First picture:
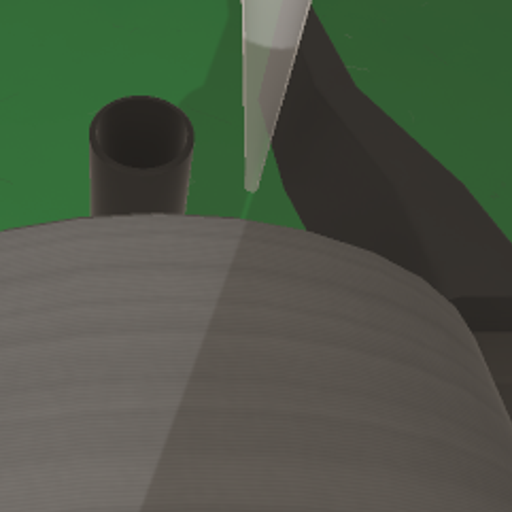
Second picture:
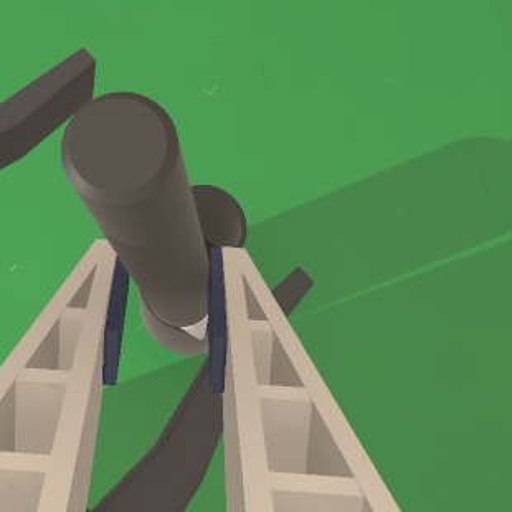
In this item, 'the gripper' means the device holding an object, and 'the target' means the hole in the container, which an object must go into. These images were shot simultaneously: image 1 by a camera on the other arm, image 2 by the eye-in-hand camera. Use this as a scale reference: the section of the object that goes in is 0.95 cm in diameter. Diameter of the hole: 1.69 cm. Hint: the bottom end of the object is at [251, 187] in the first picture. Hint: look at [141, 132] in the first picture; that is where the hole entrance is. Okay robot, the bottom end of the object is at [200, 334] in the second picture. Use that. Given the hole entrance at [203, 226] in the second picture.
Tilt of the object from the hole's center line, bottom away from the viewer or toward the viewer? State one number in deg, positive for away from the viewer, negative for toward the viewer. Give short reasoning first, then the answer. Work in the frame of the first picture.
If it were straight, the object would be seen about 38° from end-on
It's seen about 33° from end-on
Its top leans 38 - 33 = 5° toward the viewer, so its bottom points away from the viewer
So: +5
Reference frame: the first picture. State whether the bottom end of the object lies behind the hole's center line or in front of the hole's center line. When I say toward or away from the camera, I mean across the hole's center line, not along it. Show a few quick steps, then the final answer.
The first picture: bottom at [251, 187], hole at [141, 132]
The second picture: bottom at [200, 334], hole at [203, 226]
Let g be the gap along the axis, d the offset away from the first picture's camera, and s the offset to the right in the first picture
s ≈ 19.8 mm
In the first picture it looks -7.9 mm out along the axis: 0.65 g + 0.76 d - 0.08 s = -7.9
In the second picture it looks 3.4 mm across the axis (right is positive): 0.73 d + 0.68 s = 3.4
Solving: g = 6.4 mm, d = -13.8 mm
So: In front
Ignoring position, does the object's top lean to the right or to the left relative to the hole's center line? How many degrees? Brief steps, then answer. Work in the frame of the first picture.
Bottom at [251, 187]
30 mm back along its center line: [267, 66]
If it were straight, that would be at [280, 55]
The difference has a component of 13.0 px to the left
At about 7.59 px/mm, that's 13.0 / 7.59 = 1.7 mm
Its top leans asin(1.7 / 30) = 3° that way, so its bottom points to the right
So: Left, 3 degrees
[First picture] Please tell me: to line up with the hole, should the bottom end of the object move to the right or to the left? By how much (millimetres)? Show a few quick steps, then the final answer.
Bottom at [251, 187], hole at [141, 132]
Gap along the axis ≈ 6.2 mm
Pushed straight in, it lands at [246, 209]
Its miss has a component of 113.8 px to the right
Scale that way ≈ 5.74 px/mm
Offset = 113.8 / 5.74 = 19.8 mm
So: Left, 19.8 mm
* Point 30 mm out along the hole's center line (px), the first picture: [148, 8]
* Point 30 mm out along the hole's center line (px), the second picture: [209, 192]
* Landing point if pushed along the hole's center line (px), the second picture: [199, 338]
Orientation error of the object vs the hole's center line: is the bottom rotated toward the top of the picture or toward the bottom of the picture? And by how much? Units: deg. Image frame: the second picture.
Down, 1 degree
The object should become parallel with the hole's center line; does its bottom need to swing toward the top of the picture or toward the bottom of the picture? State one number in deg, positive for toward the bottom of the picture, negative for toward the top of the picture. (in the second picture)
-1
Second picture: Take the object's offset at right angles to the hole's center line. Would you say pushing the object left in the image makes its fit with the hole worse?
Yes
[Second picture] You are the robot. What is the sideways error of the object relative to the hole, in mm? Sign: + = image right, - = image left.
-1.6 mm
